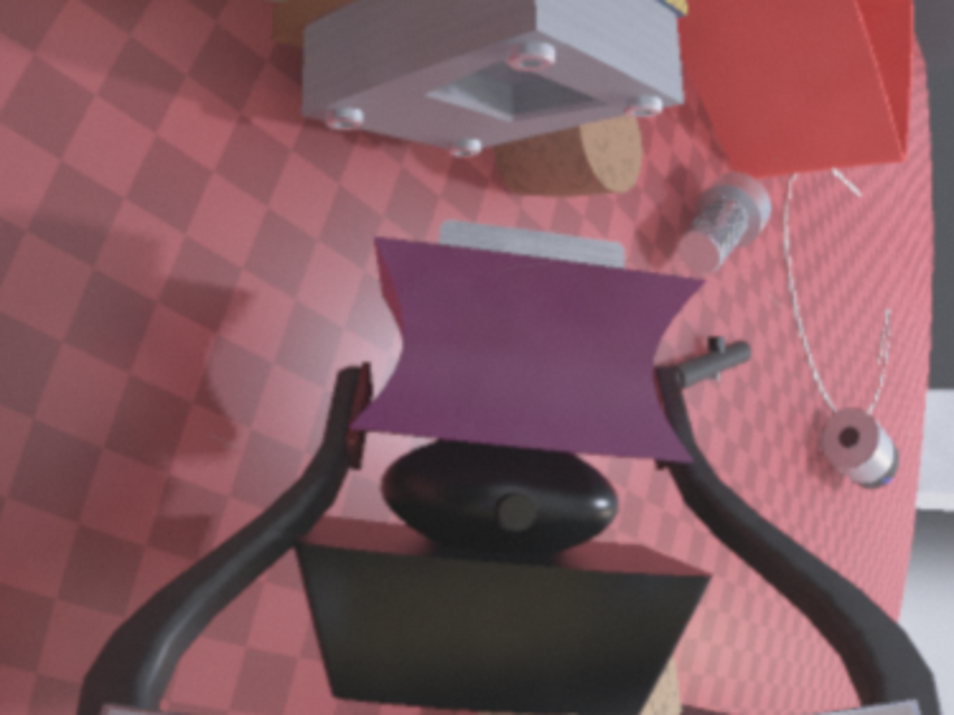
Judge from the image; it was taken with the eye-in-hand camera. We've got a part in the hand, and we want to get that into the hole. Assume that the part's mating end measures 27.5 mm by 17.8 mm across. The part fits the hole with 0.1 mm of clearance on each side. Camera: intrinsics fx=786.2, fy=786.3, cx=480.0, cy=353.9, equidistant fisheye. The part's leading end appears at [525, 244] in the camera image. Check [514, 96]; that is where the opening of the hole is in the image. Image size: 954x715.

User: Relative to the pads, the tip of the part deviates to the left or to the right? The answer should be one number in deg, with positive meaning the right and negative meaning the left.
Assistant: 6

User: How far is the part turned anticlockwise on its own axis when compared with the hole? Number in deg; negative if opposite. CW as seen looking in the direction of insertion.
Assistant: 43

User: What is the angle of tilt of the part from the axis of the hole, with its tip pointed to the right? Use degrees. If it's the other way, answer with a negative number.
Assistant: 7

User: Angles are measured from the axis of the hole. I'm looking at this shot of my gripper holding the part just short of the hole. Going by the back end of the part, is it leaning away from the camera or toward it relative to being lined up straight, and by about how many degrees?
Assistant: Toward the camera, 8°

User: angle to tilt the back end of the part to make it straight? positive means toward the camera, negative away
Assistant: -8°

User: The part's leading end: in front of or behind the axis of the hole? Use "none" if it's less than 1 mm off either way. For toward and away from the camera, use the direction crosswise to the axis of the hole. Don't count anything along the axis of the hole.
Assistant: in front

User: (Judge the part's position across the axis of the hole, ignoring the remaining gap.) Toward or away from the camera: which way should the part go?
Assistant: Away from the camera

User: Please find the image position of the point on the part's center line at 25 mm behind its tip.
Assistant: [510, 403]

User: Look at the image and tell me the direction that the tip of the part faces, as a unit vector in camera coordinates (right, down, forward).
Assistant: [0.10, -0.99, 0.12]

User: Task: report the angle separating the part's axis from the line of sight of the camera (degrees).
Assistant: 75

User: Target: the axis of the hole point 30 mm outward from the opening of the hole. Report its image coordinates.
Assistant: [519, 270]

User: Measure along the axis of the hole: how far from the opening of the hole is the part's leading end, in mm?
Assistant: 27 mm

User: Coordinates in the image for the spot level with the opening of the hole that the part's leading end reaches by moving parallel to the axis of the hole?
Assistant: [520, 84]
